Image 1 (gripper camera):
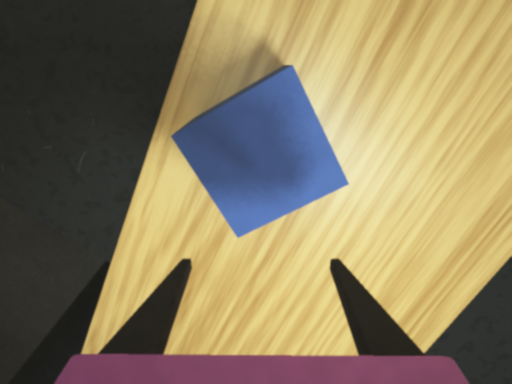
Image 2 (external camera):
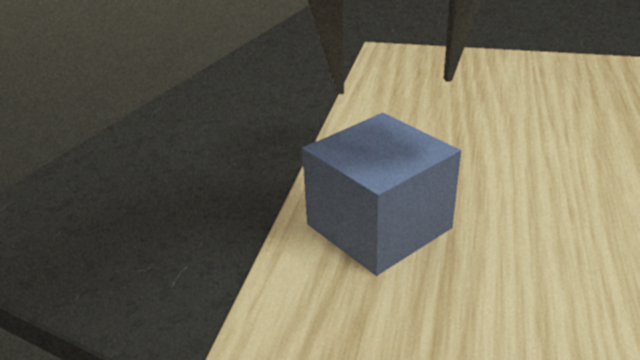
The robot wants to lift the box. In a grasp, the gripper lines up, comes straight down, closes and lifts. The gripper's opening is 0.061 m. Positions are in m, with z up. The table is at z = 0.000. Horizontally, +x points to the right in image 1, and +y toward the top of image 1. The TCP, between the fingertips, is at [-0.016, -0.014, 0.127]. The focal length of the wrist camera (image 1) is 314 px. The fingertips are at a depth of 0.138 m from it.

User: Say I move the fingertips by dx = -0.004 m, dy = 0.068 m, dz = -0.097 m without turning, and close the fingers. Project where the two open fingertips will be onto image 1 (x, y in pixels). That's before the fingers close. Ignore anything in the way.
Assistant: [207, 87] and [302, 86]

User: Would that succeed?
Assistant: No.
